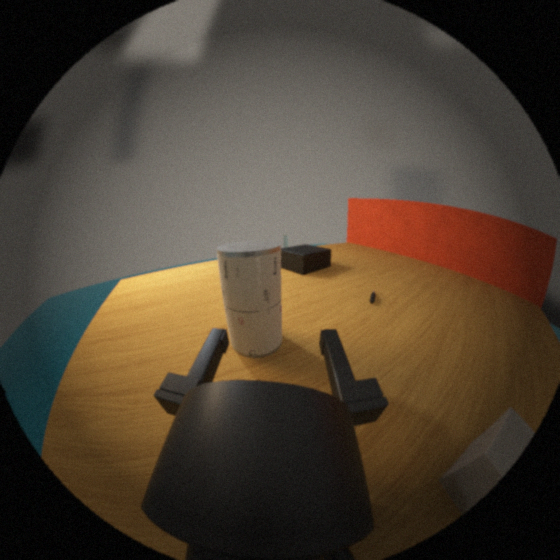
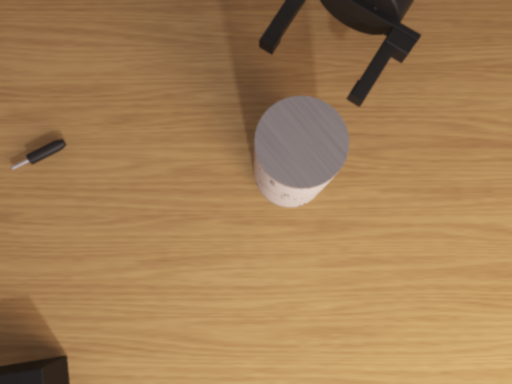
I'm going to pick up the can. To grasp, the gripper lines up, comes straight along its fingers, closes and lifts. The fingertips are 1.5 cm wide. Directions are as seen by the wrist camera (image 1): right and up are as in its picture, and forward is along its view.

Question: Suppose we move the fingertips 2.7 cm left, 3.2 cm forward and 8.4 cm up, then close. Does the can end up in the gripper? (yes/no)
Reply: no

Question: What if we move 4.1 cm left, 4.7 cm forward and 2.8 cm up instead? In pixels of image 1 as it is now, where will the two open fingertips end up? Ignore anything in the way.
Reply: (203, 296) and (270, 297)

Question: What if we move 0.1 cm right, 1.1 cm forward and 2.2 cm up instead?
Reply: (232, 307) and (318, 307)

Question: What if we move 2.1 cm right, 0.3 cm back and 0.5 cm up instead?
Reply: (252, 332) and (345, 330)

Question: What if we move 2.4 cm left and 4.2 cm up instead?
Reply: (199, 284) and (289, 283)

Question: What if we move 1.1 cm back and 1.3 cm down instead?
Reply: (225, 356) and (321, 357)

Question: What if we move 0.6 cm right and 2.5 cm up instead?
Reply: (234, 305) and (328, 305)

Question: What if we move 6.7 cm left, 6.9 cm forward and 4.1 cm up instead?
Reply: (191, 283) and (249, 283)
